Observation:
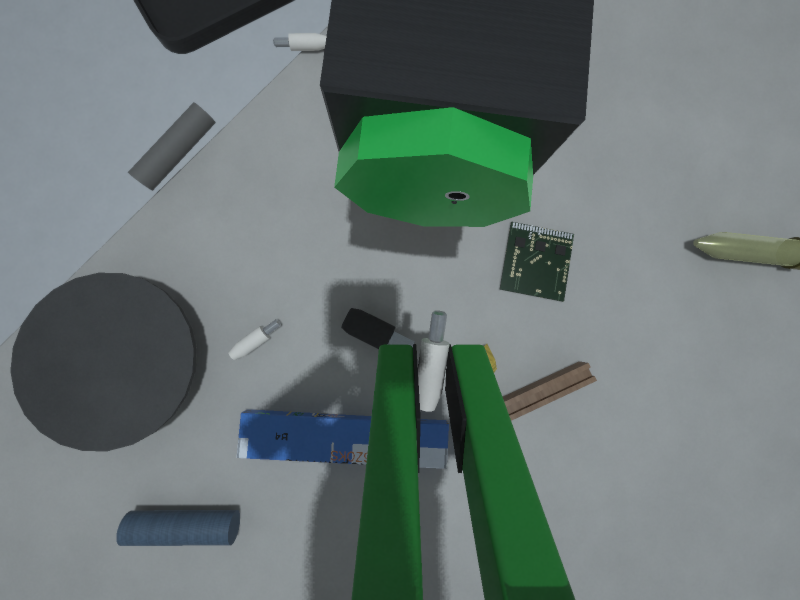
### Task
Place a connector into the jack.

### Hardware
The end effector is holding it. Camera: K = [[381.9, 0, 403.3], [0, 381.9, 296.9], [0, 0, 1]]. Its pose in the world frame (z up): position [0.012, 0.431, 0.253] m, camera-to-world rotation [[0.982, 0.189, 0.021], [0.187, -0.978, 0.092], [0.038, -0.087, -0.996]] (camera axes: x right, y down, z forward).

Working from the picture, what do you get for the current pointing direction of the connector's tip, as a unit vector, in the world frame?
[-0.06, 0.97, 0.22]

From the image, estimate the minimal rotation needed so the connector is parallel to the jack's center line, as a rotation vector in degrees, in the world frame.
[-13, -1, 1]

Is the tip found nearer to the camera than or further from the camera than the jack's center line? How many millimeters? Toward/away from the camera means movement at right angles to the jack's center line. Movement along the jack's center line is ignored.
11 mm further

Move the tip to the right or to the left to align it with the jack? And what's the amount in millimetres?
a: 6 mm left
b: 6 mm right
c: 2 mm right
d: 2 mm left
c

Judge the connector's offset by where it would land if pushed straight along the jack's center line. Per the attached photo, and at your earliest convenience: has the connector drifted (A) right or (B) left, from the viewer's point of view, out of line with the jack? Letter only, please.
B

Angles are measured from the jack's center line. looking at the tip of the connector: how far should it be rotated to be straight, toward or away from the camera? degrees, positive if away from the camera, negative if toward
+13°

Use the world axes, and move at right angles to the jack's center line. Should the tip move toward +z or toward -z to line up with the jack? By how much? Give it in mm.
11 mm +z

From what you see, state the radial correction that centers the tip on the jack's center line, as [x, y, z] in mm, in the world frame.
[0.4, 0.0, 10.8]

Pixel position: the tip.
(439, 311)

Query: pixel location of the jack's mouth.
(457, 196)

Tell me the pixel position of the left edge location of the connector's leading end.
(434, 310)

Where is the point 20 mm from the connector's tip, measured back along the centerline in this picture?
(432, 365)

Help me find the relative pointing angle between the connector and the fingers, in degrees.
73

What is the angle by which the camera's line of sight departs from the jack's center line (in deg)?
69

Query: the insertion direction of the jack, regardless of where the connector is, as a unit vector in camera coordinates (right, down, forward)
[0.11, -0.99, 0.09]

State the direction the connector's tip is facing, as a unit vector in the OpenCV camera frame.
[0.13, -0.98, -0.13]

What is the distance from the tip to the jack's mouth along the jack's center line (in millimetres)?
39

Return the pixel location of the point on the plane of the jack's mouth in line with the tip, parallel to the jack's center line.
(450, 206)
